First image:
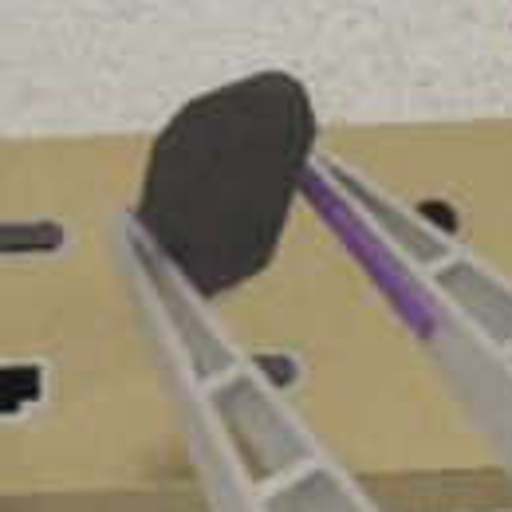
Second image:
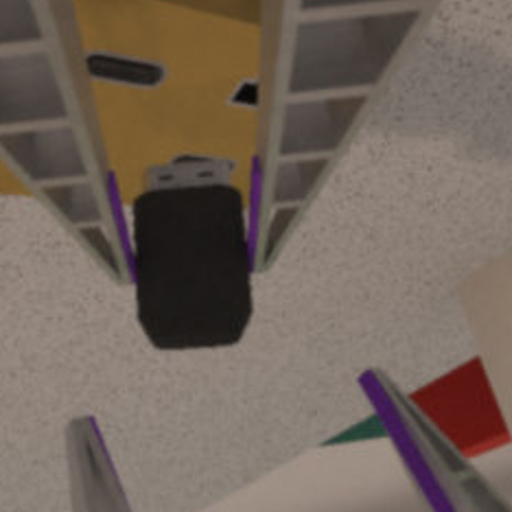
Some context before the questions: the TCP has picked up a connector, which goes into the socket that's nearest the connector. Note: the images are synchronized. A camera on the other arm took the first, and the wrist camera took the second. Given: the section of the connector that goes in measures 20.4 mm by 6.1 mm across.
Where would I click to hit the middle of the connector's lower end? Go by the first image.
[189, 298]

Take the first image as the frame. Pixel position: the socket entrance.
[235, 373]

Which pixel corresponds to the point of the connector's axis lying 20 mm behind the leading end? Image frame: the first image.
[213, 215]

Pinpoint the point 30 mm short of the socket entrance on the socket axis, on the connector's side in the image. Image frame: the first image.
[244, 281]

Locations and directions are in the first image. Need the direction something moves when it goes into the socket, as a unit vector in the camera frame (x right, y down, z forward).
[-0.01, 0.52, 0.85]

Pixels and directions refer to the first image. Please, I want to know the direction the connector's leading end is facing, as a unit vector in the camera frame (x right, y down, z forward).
[-0.16, 0.59, 0.80]

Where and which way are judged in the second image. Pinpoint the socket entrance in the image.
[123, 70]

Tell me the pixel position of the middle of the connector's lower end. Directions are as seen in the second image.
[185, 170]

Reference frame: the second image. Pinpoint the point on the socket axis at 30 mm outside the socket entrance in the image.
[149, 174]

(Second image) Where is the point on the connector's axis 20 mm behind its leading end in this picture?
[190, 247]

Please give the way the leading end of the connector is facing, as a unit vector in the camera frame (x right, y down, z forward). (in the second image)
[-0.05, -0.95, 0.32]

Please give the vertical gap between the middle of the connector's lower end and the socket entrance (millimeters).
29.2

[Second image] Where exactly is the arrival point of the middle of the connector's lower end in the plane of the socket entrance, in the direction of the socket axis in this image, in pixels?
[157, 70]

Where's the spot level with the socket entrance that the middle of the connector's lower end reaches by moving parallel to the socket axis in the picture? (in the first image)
[186, 385]

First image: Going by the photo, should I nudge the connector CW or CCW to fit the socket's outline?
Nudge it 31° CW.

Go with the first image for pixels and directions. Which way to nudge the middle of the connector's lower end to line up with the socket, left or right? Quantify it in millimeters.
8.0 mm right

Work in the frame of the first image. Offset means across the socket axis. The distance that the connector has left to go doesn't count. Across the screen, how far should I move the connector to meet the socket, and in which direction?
8.0 mm to the right

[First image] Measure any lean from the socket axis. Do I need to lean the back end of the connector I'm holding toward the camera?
Yes.

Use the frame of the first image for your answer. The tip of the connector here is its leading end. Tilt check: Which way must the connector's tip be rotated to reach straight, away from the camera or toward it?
The tip must be rotated 6° away from the camera.

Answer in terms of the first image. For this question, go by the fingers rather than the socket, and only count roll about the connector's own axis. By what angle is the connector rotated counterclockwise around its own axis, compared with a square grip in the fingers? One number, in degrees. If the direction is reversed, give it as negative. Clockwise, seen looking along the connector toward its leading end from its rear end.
0

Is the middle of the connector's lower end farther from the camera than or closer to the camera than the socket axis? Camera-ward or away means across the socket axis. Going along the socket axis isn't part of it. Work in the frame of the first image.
closer

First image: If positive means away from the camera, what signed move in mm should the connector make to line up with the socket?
+3.1 mm

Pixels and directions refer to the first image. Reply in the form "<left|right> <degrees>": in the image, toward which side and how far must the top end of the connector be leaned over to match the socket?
left 8

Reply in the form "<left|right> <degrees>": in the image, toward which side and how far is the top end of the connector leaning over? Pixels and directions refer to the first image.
right 8

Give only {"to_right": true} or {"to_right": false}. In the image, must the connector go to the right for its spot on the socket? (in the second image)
{"to_right": false}

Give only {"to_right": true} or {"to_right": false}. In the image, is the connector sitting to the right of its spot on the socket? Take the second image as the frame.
{"to_right": true}
